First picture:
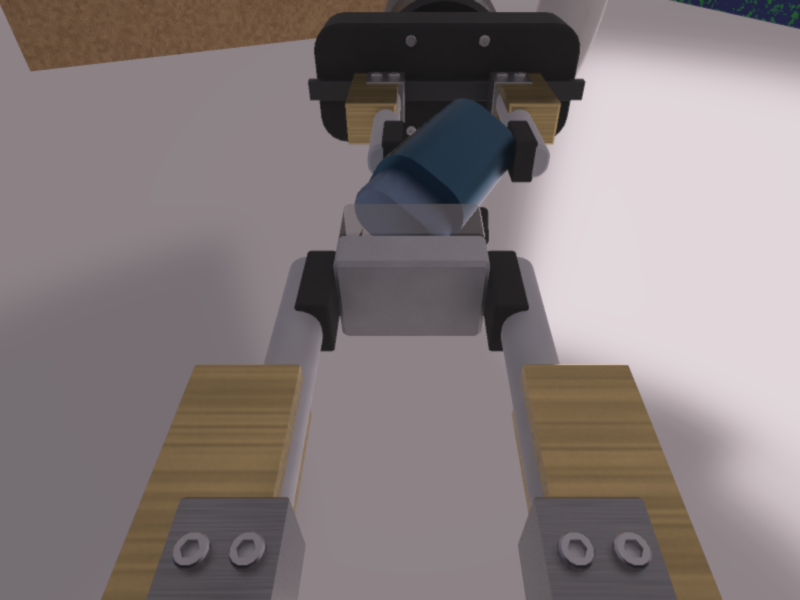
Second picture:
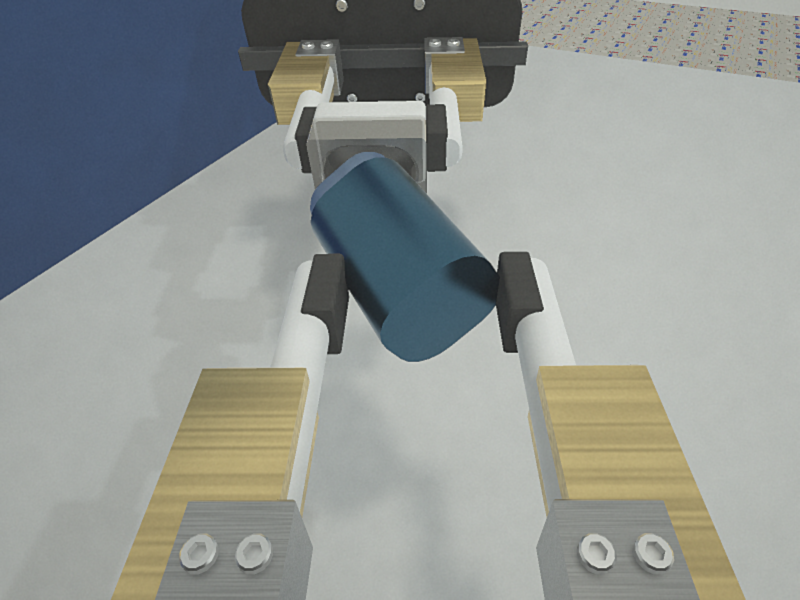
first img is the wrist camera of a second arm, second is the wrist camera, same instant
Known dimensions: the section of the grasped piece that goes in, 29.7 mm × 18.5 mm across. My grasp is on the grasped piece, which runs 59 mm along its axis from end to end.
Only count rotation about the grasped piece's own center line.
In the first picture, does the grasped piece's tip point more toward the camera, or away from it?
Toward

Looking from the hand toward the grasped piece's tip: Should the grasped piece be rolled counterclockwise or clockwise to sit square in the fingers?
Clockwise

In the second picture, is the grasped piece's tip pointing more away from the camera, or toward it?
Away
